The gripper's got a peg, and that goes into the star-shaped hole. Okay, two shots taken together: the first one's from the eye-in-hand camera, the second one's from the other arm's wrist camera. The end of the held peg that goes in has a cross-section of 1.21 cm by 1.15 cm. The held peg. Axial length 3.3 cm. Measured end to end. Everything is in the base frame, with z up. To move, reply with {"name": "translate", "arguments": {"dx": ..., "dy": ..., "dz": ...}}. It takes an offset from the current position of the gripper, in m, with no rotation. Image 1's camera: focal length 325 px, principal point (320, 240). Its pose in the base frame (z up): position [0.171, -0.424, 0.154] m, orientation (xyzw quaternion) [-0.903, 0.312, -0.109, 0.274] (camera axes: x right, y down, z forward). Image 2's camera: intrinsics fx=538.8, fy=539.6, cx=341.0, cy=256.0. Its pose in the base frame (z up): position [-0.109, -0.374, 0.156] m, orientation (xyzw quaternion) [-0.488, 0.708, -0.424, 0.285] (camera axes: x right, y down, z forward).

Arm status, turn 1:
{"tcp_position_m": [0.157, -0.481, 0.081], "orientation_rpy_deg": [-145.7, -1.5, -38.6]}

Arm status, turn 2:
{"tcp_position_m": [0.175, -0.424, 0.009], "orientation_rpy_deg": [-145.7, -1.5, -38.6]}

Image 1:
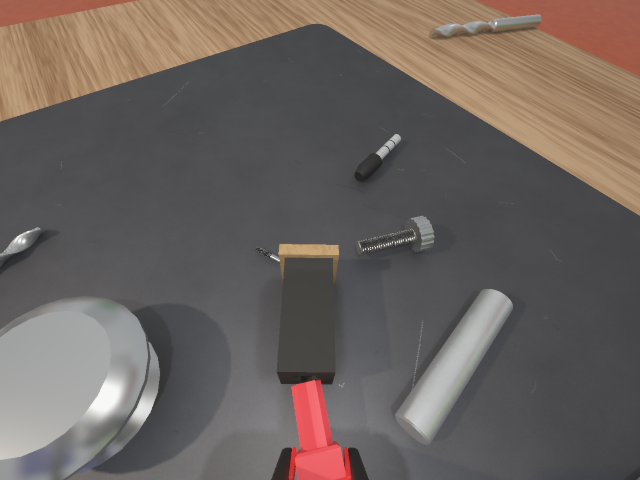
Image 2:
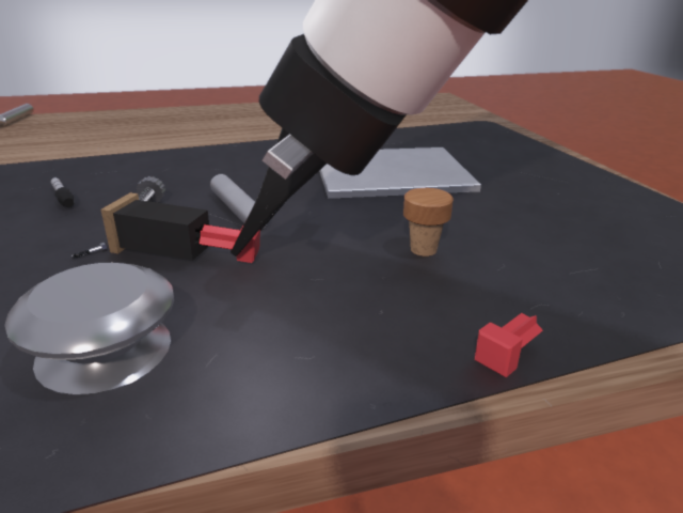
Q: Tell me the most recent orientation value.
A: [-145.7, -1.5, -38.6]
